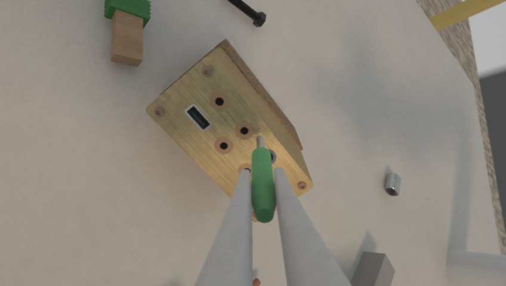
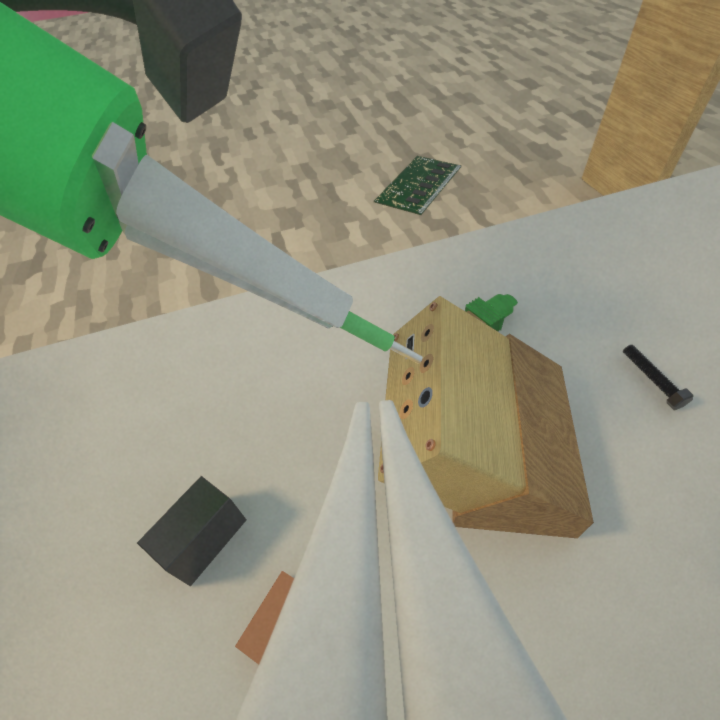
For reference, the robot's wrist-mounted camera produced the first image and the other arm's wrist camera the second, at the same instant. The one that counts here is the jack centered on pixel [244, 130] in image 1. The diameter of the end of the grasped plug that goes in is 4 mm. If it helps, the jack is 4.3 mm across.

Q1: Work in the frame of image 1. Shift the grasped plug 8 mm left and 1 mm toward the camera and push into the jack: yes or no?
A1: Yes. It's already straight, so go ahead.
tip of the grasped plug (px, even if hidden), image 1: x=260, y=138
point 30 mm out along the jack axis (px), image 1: x=242, y=157
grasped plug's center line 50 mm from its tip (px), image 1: x=263, y=200
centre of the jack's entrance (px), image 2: x=426, y=363
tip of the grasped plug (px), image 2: x=420, y=360
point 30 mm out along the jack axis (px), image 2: x=375, y=335
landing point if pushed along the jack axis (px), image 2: x=433, y=367
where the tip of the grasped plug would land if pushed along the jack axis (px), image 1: x=259, y=132
